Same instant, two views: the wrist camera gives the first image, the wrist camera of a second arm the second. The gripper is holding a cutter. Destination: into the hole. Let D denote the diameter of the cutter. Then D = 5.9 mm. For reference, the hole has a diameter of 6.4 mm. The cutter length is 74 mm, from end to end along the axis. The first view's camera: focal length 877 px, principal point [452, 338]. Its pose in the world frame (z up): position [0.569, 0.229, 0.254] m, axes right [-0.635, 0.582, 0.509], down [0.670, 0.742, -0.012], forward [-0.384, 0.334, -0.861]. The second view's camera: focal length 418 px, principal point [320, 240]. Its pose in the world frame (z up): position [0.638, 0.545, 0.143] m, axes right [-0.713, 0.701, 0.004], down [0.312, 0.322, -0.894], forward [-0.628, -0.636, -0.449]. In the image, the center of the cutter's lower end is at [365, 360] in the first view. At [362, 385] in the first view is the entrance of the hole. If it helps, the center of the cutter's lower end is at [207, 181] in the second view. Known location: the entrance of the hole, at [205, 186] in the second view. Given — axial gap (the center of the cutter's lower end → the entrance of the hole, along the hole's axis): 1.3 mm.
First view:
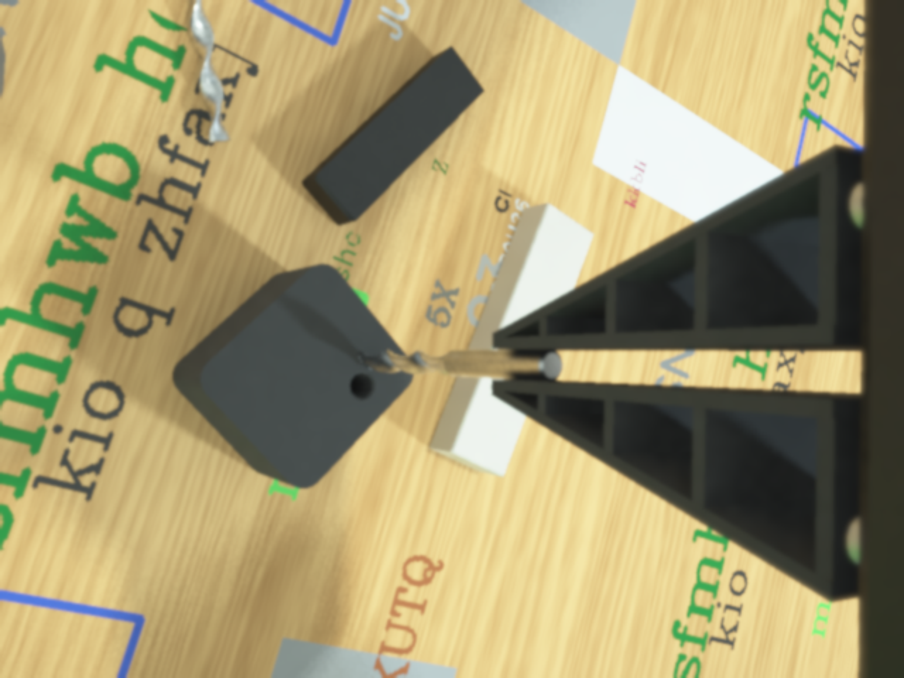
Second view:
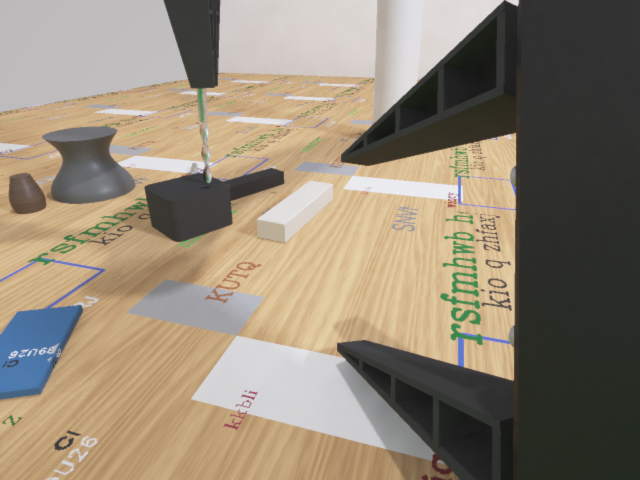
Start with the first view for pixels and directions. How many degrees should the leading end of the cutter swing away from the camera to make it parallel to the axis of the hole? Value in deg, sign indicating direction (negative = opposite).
3
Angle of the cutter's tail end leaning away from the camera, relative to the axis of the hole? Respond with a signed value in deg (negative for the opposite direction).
3
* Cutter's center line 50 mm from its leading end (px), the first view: [478, 363]
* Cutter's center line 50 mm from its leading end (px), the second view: [202, 106]
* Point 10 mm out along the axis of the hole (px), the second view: [203, 172]
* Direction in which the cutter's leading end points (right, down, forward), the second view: [-0.06, 0.89, 0.45]
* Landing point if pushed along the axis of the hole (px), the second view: [207, 183]
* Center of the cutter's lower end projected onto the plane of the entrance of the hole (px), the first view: [363, 360]
